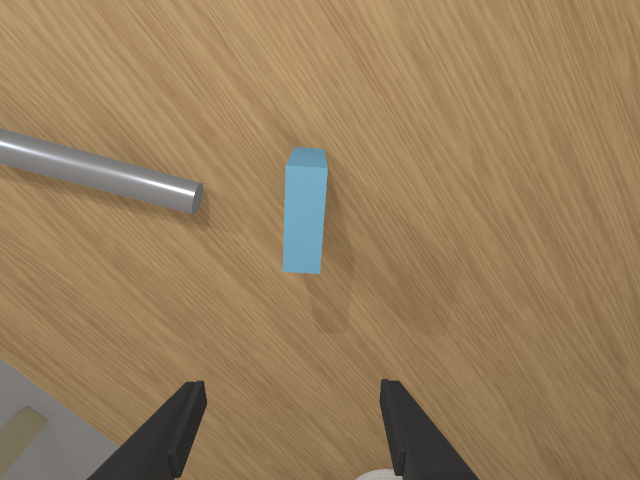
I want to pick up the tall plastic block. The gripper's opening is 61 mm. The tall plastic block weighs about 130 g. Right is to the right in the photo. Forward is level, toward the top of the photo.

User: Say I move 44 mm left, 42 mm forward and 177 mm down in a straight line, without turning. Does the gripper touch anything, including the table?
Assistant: Yes.
